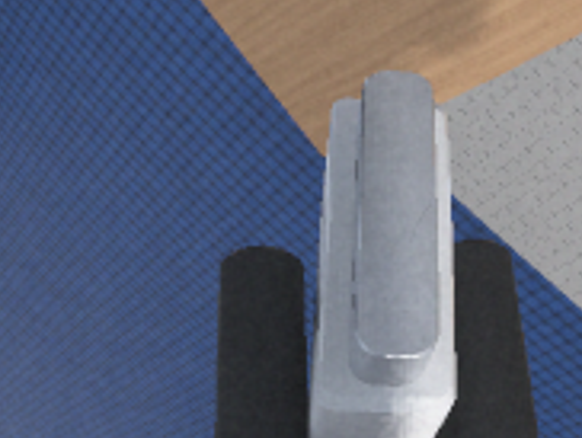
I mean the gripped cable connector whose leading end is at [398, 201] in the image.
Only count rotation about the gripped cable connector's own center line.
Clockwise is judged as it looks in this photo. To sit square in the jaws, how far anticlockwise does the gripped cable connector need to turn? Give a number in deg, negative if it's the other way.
5
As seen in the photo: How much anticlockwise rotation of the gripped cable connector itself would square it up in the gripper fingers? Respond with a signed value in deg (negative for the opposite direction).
5
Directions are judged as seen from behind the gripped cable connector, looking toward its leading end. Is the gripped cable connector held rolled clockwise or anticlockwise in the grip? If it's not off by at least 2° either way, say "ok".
Anticlockwise
